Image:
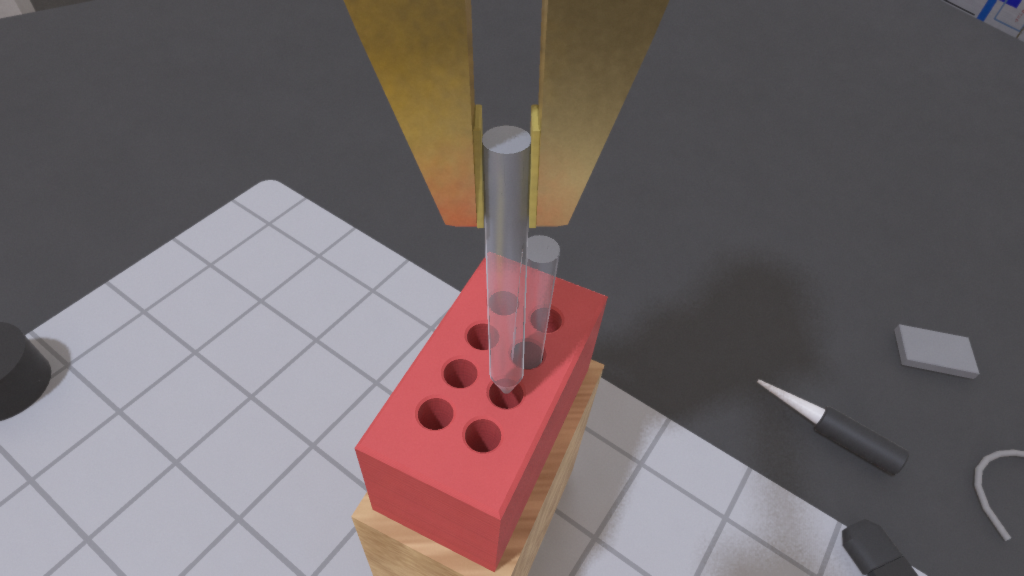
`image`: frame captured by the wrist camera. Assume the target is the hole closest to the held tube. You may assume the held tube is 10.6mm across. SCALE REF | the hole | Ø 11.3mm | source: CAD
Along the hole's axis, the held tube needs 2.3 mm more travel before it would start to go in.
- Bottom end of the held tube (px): (506, 390)
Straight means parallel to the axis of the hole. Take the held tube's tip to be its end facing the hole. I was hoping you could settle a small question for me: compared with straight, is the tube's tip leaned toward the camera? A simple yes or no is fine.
Yes
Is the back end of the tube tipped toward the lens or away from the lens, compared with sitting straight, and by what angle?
Away from the lens, 3°
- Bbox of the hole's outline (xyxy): [488, 377, 523, 407]
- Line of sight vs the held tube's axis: 34°
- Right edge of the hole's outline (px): (523, 393)
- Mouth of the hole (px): (506, 392)
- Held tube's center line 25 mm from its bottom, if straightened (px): (510, 345)
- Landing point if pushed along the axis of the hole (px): (506, 394)
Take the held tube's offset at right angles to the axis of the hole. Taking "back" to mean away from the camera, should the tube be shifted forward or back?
back
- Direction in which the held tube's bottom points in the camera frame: [0.00, 0.69, 0.73]
